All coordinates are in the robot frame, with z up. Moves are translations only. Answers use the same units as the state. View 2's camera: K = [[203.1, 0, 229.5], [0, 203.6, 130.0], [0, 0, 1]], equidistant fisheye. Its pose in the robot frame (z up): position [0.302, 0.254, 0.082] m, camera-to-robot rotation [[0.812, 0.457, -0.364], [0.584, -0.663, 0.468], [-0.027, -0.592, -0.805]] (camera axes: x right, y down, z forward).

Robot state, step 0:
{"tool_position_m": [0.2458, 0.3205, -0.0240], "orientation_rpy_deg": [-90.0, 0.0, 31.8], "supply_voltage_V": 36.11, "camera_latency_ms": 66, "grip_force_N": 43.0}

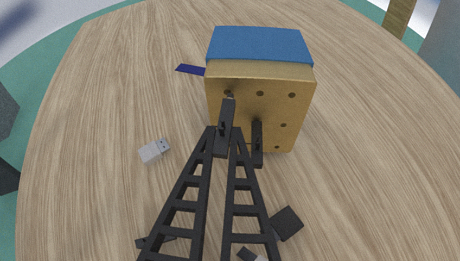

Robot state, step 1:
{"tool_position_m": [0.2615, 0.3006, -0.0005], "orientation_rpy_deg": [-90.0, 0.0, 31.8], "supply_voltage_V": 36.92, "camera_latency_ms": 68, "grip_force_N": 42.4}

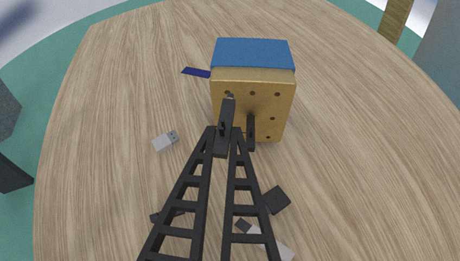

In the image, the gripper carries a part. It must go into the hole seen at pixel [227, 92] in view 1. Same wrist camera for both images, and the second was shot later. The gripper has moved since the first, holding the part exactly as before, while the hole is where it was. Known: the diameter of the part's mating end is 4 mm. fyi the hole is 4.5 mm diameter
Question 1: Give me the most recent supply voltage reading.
36.92 V
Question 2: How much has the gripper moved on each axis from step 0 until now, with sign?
[0.0157, -0.0199, 0.0235]
